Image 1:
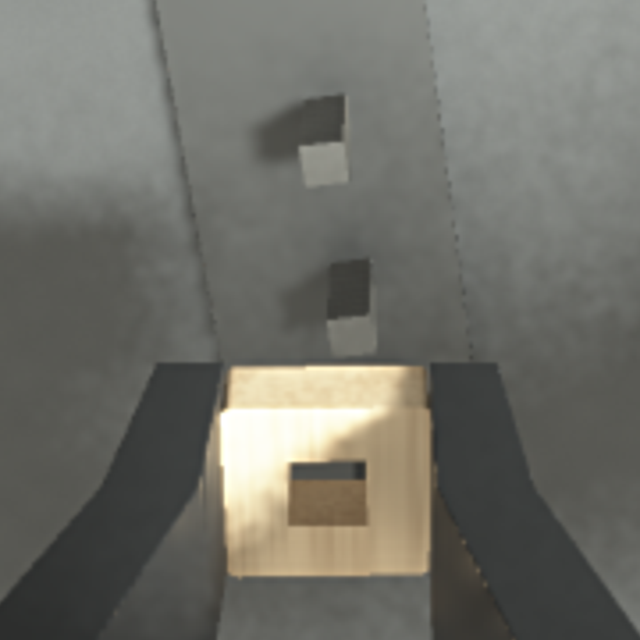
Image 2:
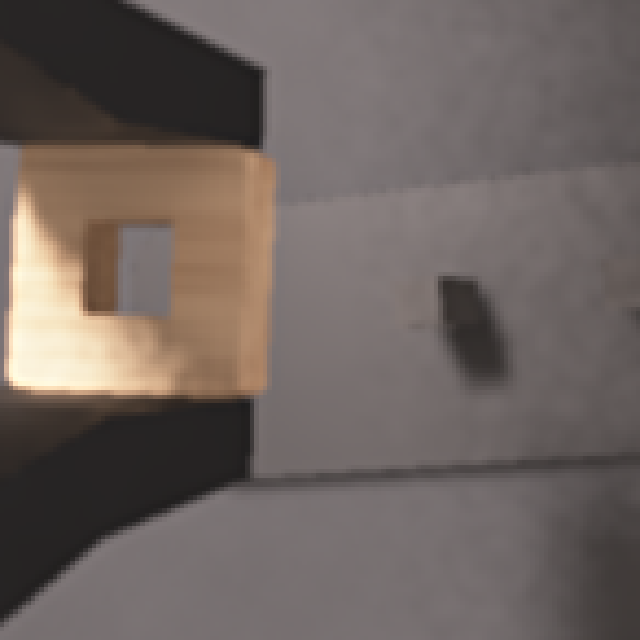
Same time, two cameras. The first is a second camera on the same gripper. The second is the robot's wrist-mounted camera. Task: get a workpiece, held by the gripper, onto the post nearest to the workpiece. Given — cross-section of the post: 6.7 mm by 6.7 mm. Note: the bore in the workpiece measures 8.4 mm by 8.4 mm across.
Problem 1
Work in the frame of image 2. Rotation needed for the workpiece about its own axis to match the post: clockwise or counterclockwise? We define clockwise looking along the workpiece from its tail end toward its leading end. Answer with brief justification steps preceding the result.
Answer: Across its leading end, its midline runs from (156, 388) to (166, 154)
Matched to the post, that would run from (170, 388) to (152, 155)
So it's rolled about 7° clockwise
Answer: Counterclockwise

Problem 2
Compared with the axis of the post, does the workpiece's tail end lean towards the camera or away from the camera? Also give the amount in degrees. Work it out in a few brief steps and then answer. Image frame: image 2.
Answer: Leading end at (161, 271)
10 mm back along its center line: (115, 267)
If it were straight, that would be at (107, 268)
The difference has a component of 8.0 px towards the camera
At about 10.36 px/mm, that's 8.0 / 10.36 = 0.8 mm
Its tail end leans asin(0.8 / 10) = 5° that way, so its leading end points away from the camera
Answer: 5° towards

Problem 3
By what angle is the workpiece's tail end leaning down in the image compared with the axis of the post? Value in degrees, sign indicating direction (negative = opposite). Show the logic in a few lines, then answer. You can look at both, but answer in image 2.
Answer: Leading end at (161, 271)
10 mm back along its center line: (115, 267)
If it were straight, that would be at (107, 268)
The difference has a component of 1.5 px up in the image
At about 11.6 px/mm, that's 1.5 / 11.6 = 0.1 mm
Its tail end leans asin(0.1 / 10) = 1° that way, so its leading end points down in the image
Answer: -1
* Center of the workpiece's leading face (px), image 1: (328, 448)
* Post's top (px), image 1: (324, 164)
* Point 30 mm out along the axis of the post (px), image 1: (317, 254)
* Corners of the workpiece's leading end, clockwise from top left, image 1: (225, 366), (428, 364), (426, 526), (232, 529)
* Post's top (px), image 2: (416, 302)
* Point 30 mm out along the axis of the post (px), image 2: (339, 301)
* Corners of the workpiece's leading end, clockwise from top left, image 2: (58, 152), (277, 156), (267, 394), (48, 382)
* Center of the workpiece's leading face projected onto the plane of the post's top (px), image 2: (417, 283)
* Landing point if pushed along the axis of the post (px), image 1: (341, 164)
